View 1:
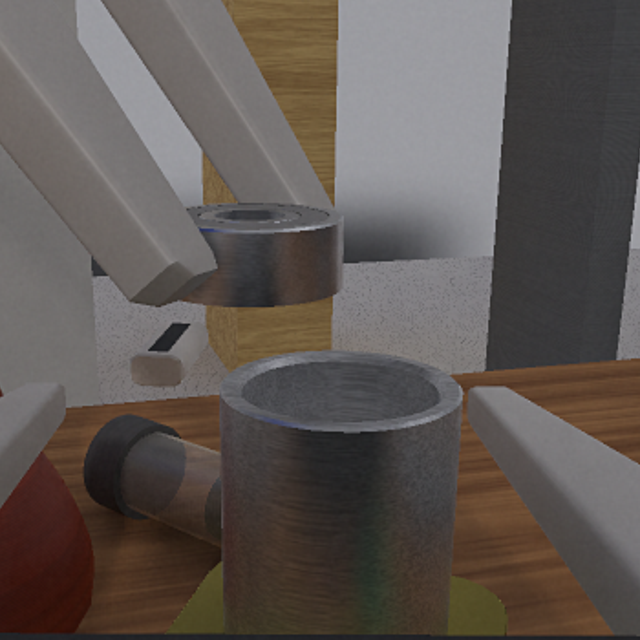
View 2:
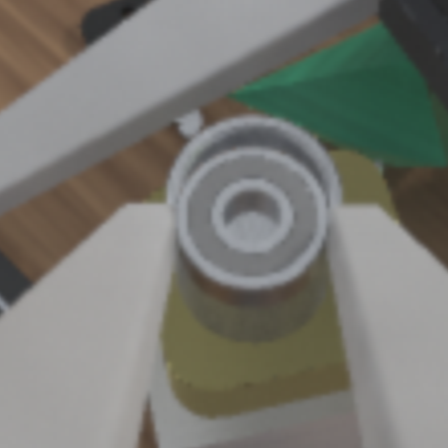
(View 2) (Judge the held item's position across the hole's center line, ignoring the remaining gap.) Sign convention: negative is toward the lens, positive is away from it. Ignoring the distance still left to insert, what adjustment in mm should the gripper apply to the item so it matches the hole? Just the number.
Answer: 13
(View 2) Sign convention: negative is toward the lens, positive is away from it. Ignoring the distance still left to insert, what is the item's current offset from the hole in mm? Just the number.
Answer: -13
